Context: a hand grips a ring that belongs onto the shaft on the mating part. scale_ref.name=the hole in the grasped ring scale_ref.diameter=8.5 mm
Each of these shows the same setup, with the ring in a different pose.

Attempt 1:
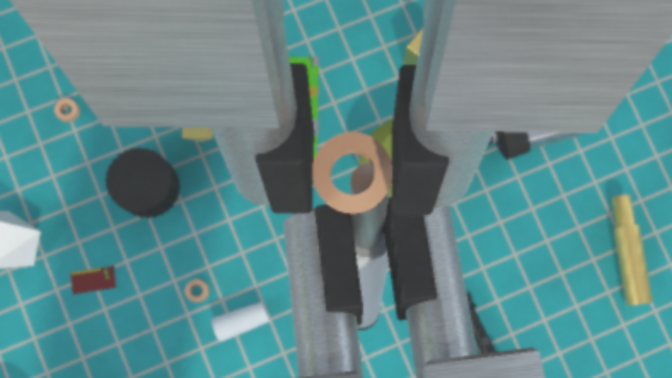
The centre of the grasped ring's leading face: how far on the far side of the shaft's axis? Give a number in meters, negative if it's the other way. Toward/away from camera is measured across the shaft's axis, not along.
0.000

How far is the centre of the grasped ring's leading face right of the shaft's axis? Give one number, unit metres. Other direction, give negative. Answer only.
-0.004

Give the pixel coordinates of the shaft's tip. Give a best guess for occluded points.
(370, 181)

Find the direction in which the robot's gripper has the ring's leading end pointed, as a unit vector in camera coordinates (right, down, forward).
[-0.02, -0.01, 1.00]

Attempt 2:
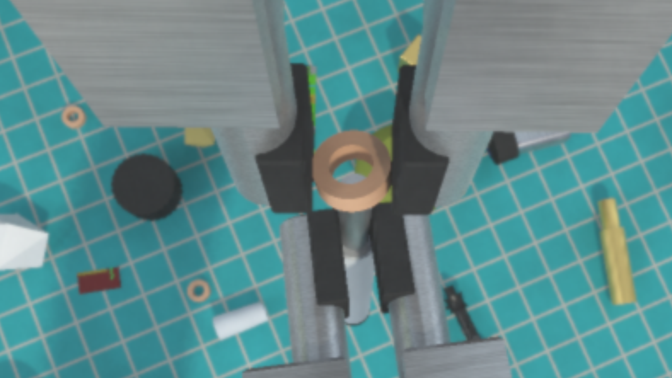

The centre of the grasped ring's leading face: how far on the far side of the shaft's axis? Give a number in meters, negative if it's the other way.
-0.006

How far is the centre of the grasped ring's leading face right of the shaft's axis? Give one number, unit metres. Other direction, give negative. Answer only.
0.000

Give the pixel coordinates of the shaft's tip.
(355, 190)

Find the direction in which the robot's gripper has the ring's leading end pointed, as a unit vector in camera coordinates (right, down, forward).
[0.09, 0.41, 0.91]

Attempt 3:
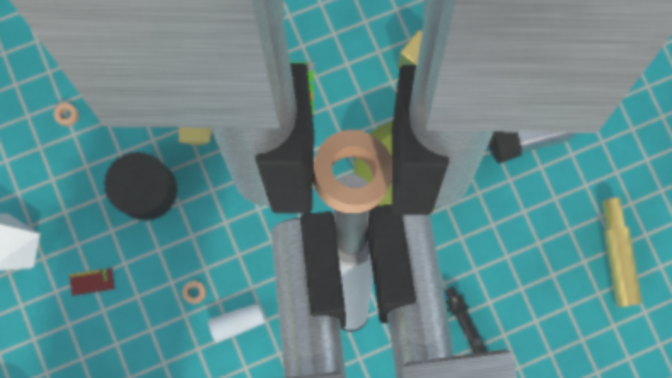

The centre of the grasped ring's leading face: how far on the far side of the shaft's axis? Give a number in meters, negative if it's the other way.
-0.001

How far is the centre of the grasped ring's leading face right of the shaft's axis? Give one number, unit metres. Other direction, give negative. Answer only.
0.000

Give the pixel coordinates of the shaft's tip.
(351, 192)

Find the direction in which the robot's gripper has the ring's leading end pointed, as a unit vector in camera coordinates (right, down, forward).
[-0.14, 0.26, 0.96]

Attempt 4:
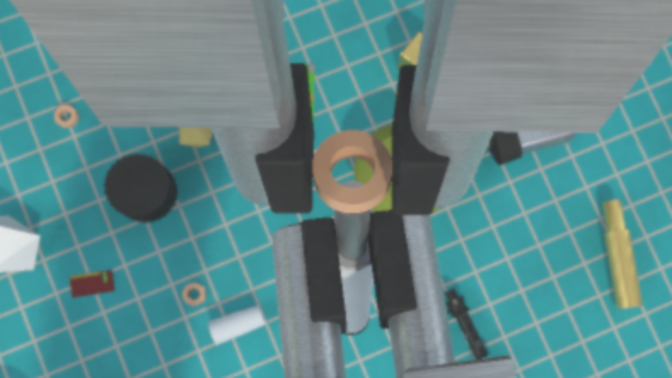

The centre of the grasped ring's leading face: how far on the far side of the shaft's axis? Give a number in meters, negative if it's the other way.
0.000

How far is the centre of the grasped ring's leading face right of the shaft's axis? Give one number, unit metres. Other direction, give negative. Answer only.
0.000

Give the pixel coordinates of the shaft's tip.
(352, 198)

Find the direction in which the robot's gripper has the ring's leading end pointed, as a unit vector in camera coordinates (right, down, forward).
[-0.03, 0.28, 0.96]

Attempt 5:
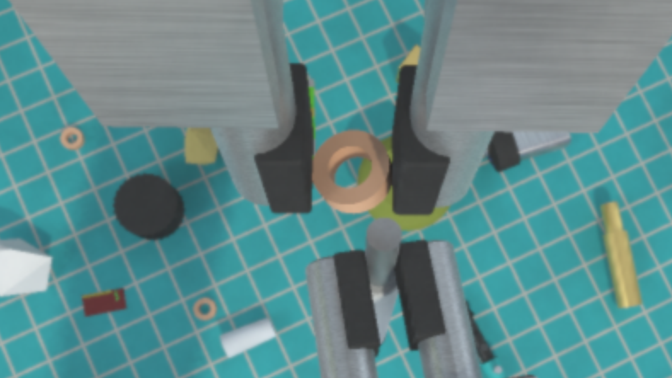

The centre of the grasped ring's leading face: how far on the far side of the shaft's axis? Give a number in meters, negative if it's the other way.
0.003

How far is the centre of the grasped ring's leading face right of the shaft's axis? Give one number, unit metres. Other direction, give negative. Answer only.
-0.007

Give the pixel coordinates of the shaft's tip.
(384, 234)

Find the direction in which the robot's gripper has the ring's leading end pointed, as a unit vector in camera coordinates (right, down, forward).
[0.20, 0.27, 0.94]

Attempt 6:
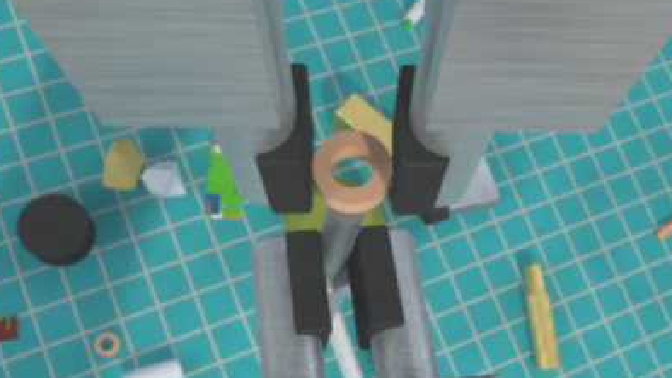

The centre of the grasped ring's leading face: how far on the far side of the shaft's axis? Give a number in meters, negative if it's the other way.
0.002

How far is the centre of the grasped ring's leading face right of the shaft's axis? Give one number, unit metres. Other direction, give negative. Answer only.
-0.001

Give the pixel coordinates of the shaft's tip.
(347, 206)

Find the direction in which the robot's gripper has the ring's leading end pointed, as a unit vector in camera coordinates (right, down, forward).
[-0.03, 0.28, 0.96]

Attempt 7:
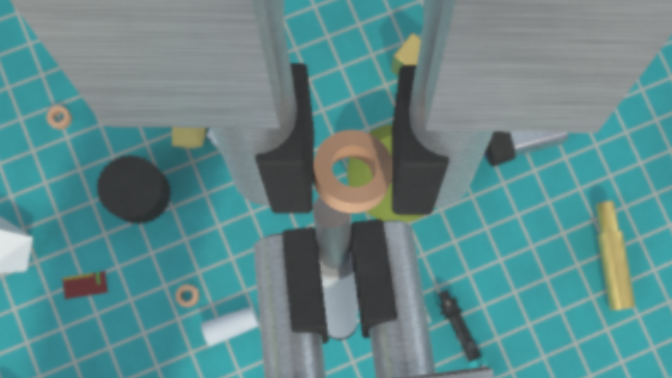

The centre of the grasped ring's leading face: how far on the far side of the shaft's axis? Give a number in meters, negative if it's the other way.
0.002

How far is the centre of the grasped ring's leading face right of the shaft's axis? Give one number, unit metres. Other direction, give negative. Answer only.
0.004

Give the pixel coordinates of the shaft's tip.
(331, 209)

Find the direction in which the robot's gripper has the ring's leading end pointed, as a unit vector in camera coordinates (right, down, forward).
[-0.13, 0.30, 0.95]

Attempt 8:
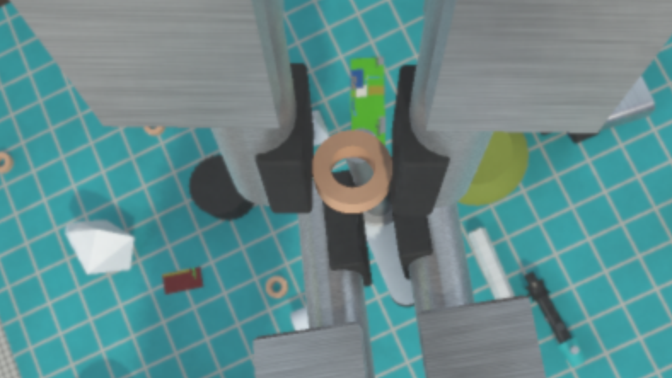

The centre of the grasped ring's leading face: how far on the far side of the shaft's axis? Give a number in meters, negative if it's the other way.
-0.012

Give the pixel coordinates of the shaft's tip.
(360, 145)

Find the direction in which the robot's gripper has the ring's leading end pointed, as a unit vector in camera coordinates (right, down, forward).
[-0.03, 0.28, 0.96]
